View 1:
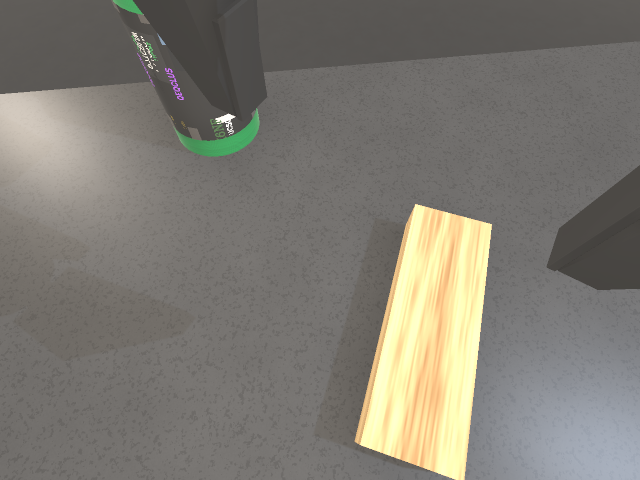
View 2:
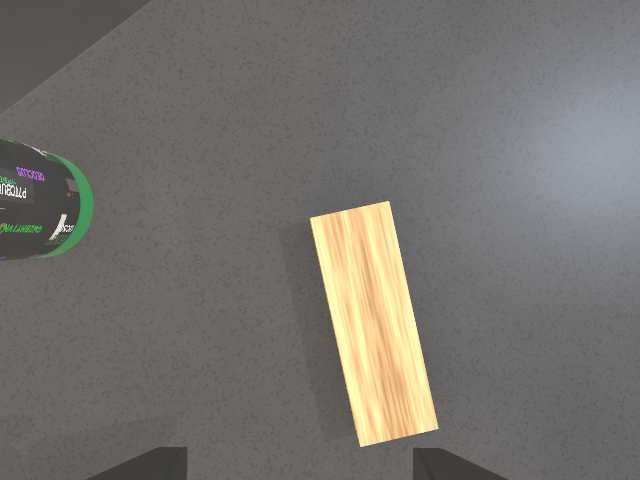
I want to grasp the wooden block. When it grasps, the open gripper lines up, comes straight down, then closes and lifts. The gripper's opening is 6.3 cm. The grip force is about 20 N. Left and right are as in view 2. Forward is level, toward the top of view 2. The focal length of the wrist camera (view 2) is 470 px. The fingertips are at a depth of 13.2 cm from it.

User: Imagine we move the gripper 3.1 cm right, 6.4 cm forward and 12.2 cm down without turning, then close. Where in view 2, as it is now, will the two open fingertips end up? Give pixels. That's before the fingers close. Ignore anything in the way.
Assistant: (302, 235) and (418, 237)

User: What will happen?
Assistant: It's held firmly, and lifts cleanly.
